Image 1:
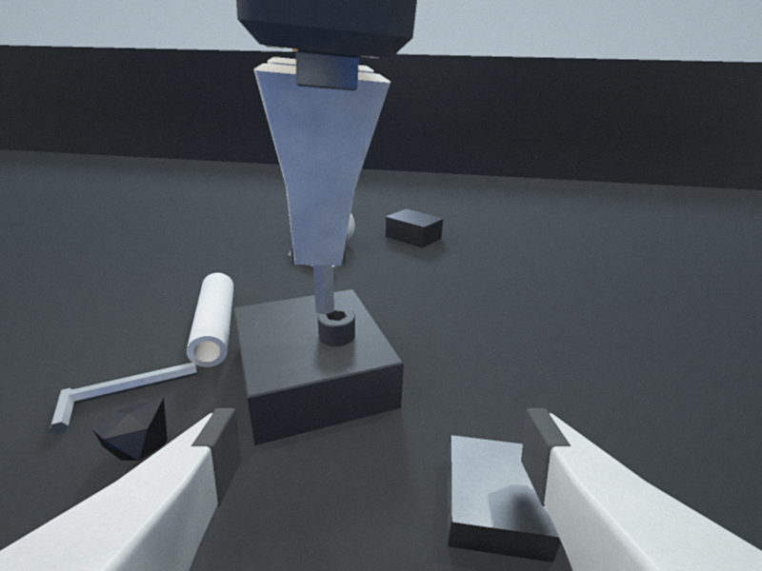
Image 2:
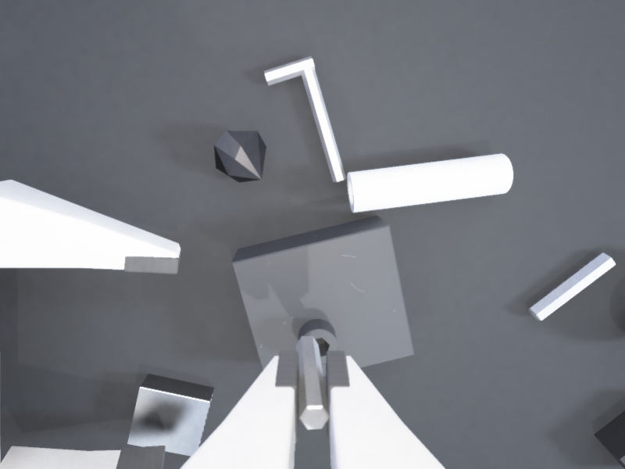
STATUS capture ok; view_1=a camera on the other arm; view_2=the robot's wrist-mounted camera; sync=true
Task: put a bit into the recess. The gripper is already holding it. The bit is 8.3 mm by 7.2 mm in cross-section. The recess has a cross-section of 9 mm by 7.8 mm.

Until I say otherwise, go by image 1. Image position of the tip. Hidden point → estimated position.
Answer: (325, 310)
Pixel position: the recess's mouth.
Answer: (336, 315)
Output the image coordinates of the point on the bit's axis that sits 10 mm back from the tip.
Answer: (324, 287)
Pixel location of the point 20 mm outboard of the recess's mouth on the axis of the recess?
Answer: (335, 271)
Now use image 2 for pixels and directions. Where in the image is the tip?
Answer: (307, 344)
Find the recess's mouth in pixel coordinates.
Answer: (318, 347)
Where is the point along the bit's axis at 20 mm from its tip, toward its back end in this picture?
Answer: (310, 373)
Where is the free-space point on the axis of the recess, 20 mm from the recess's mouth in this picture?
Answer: (322, 376)
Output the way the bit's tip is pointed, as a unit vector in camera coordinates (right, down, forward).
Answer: [-0.06, -0.21, 0.98]
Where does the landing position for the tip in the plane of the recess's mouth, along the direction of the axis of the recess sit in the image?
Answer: (306, 337)
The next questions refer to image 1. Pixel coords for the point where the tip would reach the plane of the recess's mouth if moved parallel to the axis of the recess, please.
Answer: (325, 322)
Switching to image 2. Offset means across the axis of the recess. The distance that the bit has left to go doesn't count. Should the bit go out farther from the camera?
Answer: Yes
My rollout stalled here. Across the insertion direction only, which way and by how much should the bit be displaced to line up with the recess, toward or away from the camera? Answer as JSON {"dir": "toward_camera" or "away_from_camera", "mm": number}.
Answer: {"dir": "away_from_camera", "mm": 5}
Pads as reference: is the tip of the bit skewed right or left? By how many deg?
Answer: 4° left
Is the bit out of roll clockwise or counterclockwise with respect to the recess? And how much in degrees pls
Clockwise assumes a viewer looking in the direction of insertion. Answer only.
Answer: 13° clockwise
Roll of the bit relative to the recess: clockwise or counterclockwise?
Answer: Clockwise
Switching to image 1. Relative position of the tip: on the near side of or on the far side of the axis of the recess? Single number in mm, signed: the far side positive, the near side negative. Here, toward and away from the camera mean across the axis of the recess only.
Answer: -5
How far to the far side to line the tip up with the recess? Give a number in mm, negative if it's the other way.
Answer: +5
